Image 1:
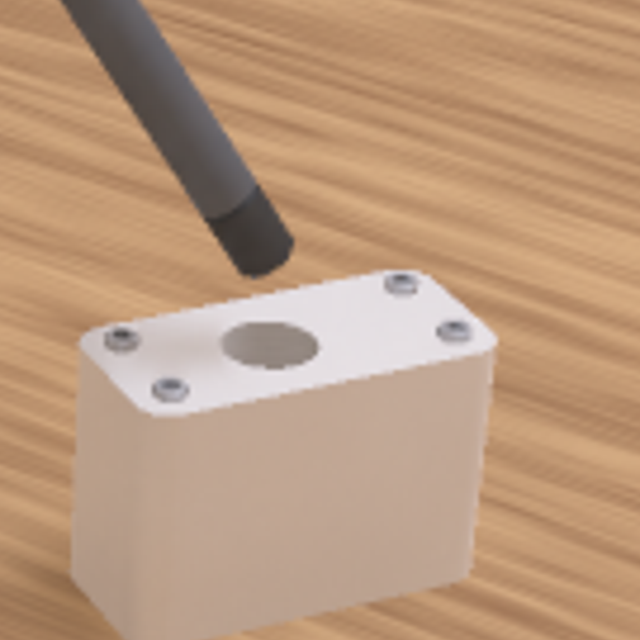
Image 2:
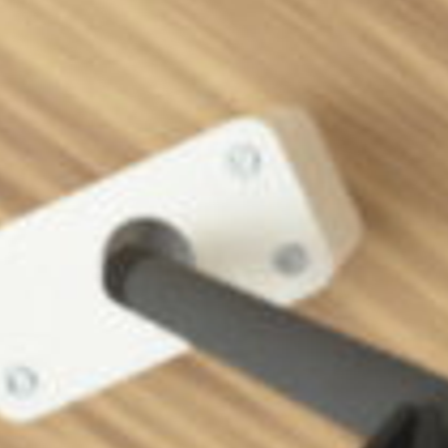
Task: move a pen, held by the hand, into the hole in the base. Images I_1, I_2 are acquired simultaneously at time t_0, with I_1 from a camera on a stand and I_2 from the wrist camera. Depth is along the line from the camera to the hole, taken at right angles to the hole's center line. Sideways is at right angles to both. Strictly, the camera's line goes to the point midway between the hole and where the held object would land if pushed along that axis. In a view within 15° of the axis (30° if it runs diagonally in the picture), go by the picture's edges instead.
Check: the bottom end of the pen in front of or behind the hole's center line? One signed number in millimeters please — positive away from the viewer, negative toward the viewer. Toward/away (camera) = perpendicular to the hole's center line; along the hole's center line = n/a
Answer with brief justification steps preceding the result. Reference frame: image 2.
Image 2: leading end at (129, 274), hole at (148, 263)
Image 1: leading end at (270, 262), hole at (269, 344)
Let g be the gap along the axis, d the offset away from image 2's camera, and s the offset downward in image 2
s ≈ 0.0 mm
In image 2 it looks 2.9 mm out along the axis: 0.29 g + 0.96 d = 2.9
In image 1 it looks 10.9 mm out along the axis: 0.88 g + 0.28 d + 0.38 s = 10.9
Solving: g = 12.6 mm, d = -0.8 mm
So: -0.8
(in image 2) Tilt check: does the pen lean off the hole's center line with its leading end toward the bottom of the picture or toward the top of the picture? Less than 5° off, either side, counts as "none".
Up
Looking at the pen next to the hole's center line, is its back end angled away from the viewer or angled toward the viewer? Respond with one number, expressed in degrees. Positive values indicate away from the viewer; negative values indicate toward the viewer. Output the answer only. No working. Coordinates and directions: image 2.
-29
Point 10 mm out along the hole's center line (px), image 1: (274, 278)
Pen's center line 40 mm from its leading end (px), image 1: (114, 23)
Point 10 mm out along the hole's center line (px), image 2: (129, 275)
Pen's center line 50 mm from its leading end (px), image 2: (290, 353)
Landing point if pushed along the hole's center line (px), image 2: (153, 260)
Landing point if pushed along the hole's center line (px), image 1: (264, 346)
